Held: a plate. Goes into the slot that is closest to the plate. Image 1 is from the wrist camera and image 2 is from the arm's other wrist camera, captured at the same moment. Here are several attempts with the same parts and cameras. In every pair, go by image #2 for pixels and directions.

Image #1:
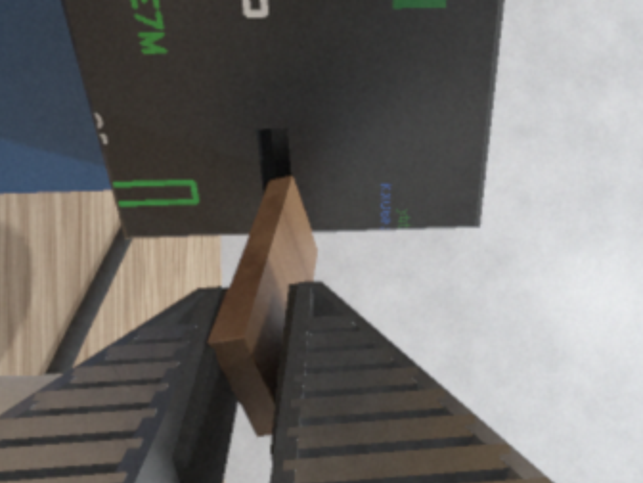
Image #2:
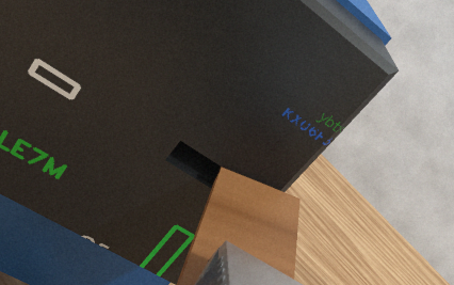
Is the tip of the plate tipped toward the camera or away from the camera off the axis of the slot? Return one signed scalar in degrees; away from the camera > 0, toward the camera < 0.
-3

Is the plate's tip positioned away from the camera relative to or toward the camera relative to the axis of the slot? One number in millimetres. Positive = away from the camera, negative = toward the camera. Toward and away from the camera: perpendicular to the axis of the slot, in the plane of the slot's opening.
+1.0
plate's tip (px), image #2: (257, 190)
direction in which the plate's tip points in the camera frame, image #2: [-0.02, -0.47, 0.88]
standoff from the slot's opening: 0.4 mm

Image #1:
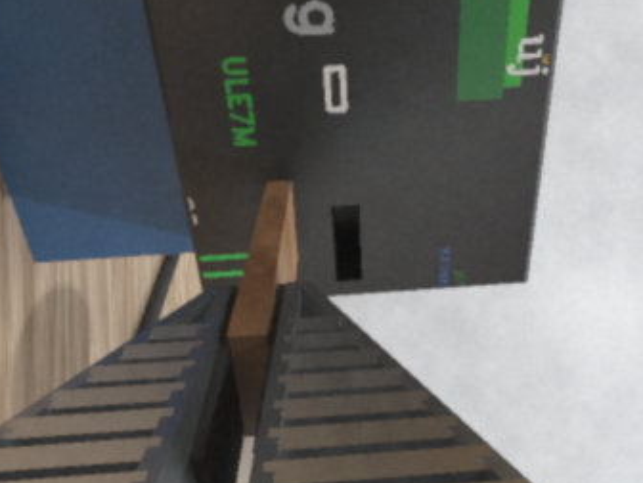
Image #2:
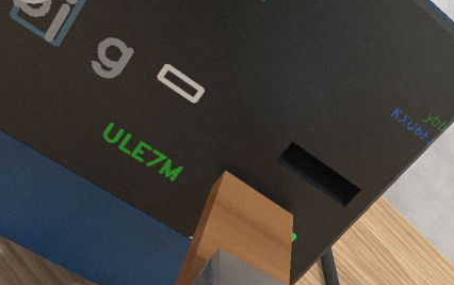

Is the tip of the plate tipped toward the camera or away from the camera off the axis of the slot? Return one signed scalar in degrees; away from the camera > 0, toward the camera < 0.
0

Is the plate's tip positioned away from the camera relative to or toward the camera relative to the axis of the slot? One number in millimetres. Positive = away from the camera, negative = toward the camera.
+6.4
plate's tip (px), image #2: (254, 200)
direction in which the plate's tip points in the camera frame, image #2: [-0.04, -0.40, 0.91]
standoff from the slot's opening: 2.0 mm

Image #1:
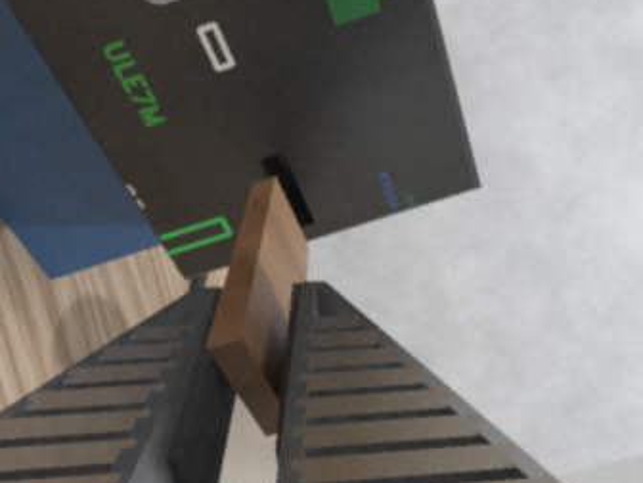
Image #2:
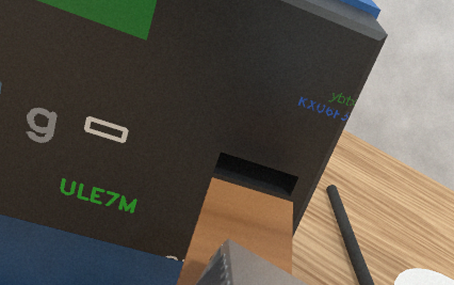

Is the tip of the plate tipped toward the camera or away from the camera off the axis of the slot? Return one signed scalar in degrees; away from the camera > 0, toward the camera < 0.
0

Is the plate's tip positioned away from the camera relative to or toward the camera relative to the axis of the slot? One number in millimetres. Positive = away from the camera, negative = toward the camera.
-0.1
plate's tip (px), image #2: (250, 198)
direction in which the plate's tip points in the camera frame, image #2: [-0.07, -0.42, 0.90]
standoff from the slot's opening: 10.1 mm
